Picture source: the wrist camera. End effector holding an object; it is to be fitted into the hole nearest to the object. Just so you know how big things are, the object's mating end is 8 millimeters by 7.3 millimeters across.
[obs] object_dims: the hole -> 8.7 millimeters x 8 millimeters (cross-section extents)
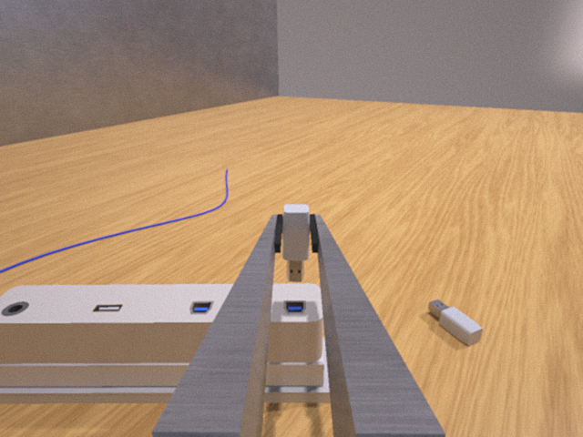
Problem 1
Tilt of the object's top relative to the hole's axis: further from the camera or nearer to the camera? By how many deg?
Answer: Further, 2°
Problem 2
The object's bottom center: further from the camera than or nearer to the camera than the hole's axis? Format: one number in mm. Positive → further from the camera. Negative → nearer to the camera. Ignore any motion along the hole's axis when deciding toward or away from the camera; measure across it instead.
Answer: -3.2
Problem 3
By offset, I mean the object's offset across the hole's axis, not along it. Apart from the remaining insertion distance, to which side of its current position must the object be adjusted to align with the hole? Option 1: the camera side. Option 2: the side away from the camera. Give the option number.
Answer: 2
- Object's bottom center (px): (295, 278)
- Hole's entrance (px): (294, 307)
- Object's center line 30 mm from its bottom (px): (296, 218)
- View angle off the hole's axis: 53°
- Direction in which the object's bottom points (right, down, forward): [-0.01, 0.92, 0.38]
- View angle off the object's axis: 58°
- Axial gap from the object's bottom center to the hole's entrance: 18.9 mm
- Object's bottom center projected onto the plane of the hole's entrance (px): (295, 311)
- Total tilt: 2°
